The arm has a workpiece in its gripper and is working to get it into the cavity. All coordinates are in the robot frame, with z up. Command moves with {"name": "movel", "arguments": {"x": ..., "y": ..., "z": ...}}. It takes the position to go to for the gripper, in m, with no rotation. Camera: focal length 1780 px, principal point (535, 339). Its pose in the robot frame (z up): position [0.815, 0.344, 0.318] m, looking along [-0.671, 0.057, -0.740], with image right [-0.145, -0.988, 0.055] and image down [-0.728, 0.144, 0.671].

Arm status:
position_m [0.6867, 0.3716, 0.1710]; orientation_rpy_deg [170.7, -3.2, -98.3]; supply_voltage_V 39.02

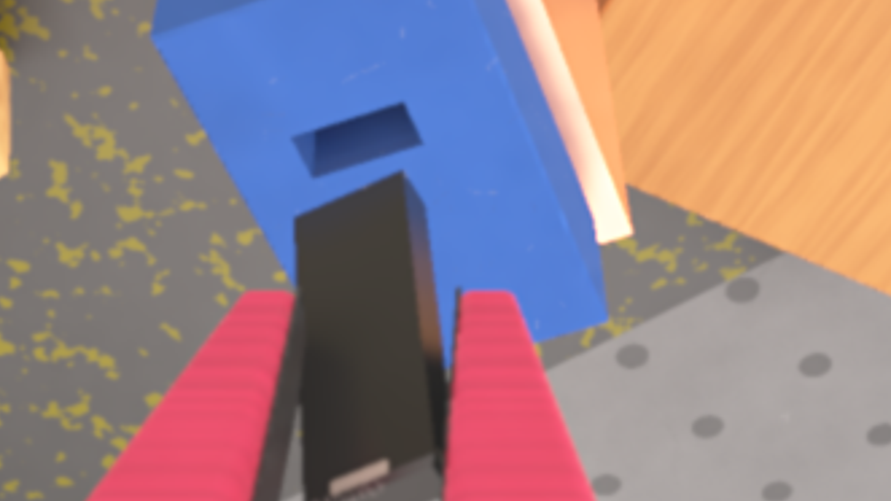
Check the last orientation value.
[170.7, -3.2, -98.3]

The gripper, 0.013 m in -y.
{"name": "movel", "arguments": {"x": 0.6867, "y": 0.3586, "z": 0.1710}}
